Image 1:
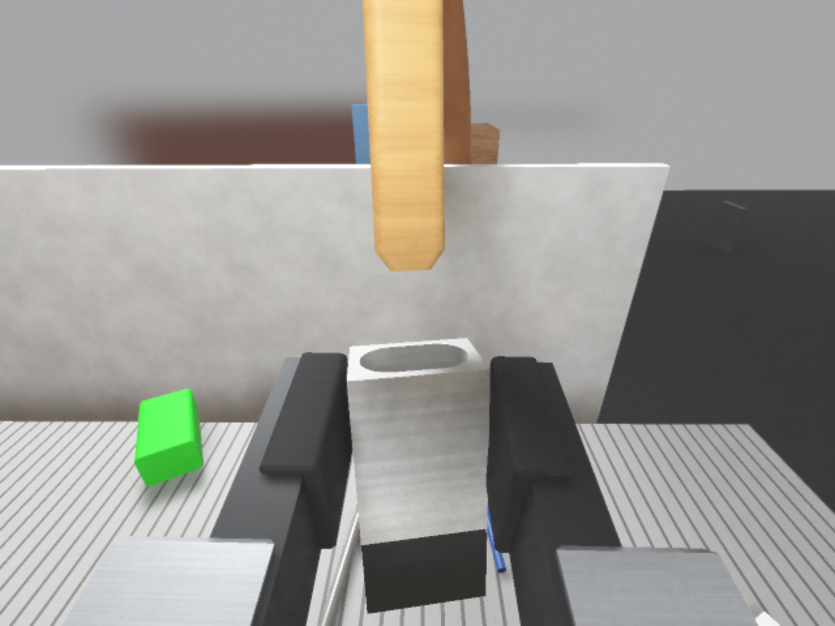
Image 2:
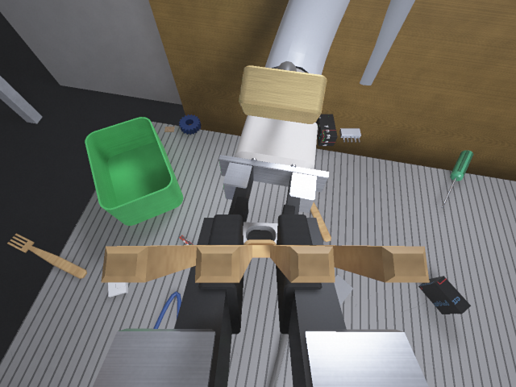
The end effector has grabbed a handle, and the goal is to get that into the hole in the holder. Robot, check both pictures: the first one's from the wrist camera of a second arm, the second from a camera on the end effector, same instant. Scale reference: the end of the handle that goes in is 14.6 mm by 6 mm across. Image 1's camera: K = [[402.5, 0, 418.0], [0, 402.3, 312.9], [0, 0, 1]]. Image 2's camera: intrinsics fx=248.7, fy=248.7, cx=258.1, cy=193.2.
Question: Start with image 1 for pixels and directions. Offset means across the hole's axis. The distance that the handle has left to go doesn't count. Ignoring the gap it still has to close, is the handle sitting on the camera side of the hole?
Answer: No
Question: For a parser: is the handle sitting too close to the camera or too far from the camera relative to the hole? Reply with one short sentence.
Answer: It is too far from the camera.
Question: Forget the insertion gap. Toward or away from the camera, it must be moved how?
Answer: Toward the camera
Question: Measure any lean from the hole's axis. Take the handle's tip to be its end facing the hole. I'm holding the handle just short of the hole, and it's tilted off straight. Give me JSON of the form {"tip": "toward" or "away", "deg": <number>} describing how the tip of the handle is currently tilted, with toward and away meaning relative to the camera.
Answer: {"tip": "toward", "deg": 2}
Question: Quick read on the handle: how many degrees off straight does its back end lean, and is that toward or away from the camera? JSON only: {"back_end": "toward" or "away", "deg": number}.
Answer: {"back_end": "away", "deg": 2}
